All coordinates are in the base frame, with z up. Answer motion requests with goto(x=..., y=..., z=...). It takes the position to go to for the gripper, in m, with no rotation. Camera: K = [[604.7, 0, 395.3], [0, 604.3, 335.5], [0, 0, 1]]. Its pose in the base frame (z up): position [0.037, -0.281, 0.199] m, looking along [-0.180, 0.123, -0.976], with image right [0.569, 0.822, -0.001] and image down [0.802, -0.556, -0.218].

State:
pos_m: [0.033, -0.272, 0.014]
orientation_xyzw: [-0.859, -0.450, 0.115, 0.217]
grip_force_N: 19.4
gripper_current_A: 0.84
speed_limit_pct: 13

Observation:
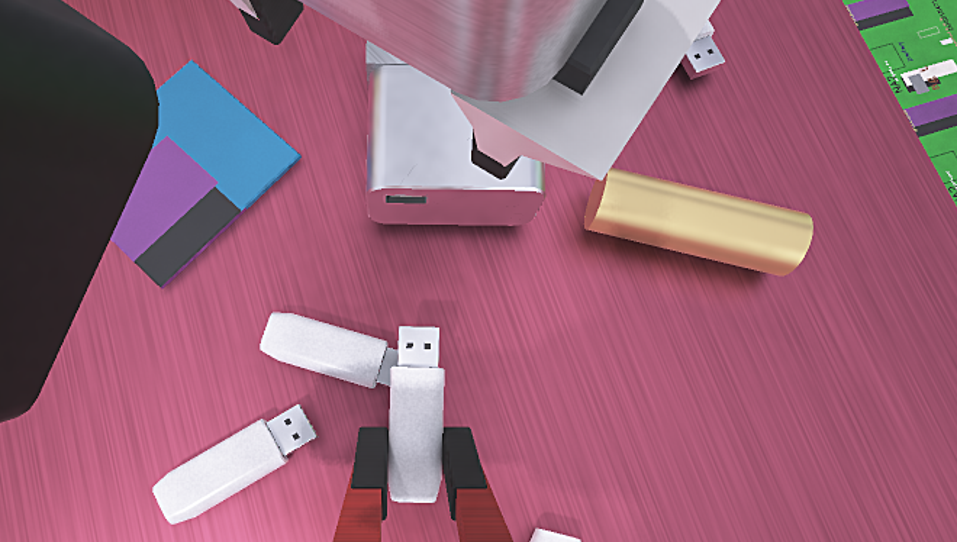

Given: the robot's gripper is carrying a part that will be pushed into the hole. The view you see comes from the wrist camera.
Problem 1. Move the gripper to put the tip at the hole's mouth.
goto(x=-0.003, y=-0.252, z=0.015)
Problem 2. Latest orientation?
[-0.859, -0.450, 0.115, 0.217]
